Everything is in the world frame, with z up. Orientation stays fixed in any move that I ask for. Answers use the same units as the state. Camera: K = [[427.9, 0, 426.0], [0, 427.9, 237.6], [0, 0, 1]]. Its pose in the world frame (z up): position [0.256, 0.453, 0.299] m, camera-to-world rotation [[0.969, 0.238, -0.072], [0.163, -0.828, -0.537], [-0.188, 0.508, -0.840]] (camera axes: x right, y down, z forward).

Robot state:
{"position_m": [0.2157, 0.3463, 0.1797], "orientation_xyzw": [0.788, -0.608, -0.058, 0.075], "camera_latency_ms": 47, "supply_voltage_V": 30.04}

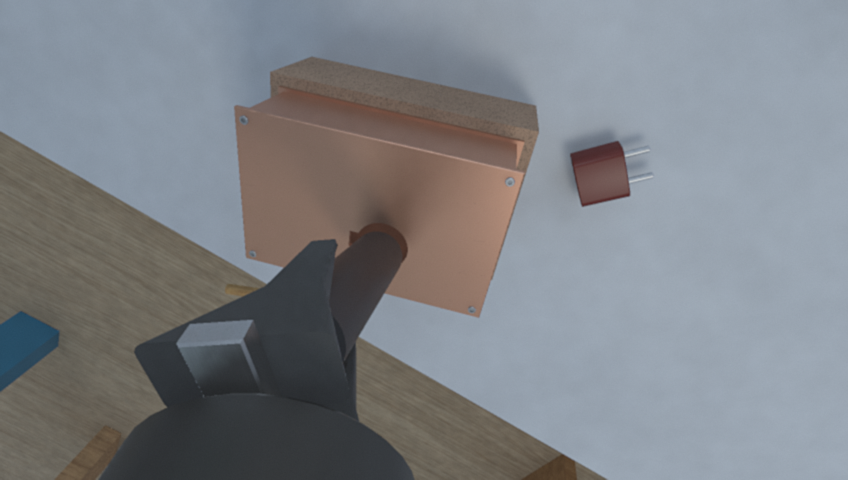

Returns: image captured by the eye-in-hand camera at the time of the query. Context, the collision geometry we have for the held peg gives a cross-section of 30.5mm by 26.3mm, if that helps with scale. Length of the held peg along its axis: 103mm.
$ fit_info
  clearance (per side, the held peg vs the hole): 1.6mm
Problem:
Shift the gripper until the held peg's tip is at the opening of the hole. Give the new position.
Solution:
[0.2147, 0.3440, 0.1669]
